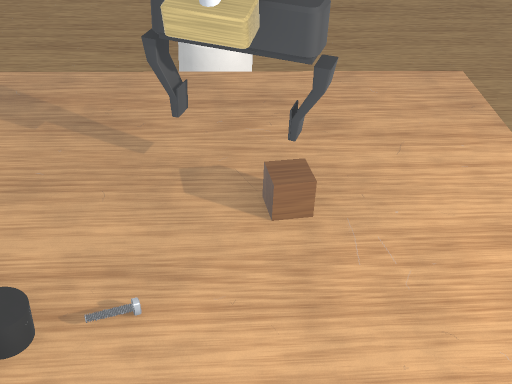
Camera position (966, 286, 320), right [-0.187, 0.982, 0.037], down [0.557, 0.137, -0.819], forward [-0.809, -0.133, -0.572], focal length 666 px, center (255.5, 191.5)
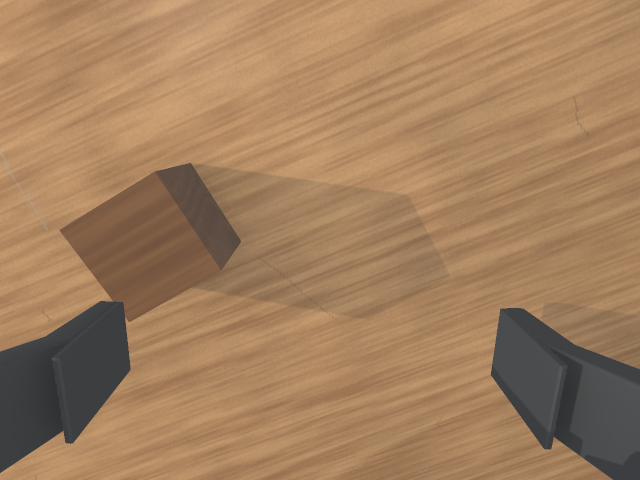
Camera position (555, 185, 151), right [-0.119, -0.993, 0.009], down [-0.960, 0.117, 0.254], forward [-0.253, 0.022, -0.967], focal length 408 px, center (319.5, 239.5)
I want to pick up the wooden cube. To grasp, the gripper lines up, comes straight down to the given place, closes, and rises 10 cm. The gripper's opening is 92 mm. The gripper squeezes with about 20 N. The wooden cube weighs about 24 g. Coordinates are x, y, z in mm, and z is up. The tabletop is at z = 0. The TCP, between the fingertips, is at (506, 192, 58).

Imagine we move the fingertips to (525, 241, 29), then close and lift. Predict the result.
It's held firmly, and lifts cleanly.

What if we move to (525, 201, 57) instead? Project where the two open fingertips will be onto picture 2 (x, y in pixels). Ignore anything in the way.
(73, 266) and (454, 272)

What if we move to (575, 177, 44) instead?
(146, 39) and (529, 49)

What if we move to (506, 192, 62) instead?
(120, 344) and (502, 350)

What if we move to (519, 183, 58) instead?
(147, 281) and (527, 288)
